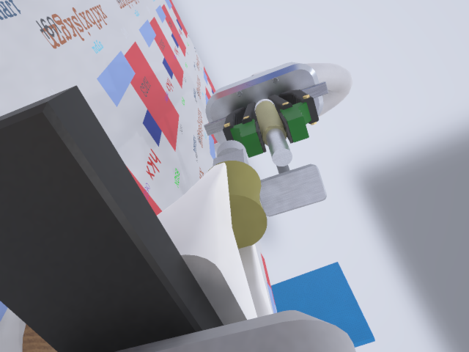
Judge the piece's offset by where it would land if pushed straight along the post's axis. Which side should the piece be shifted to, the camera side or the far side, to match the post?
The far side, 10 mm.
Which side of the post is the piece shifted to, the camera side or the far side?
The camera side, 10 mm.
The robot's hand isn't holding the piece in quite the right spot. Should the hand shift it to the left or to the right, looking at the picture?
It should shift it to the right.
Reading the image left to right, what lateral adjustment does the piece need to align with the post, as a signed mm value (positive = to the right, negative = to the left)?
+26 mm
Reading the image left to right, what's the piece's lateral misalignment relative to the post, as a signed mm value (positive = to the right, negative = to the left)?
-26 mm
